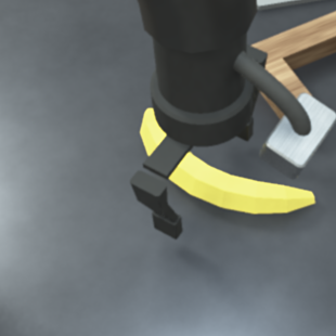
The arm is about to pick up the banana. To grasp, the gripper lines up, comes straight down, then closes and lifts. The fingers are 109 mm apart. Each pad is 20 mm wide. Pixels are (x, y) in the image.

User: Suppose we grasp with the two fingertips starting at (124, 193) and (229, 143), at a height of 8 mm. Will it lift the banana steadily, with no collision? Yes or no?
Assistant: Yes
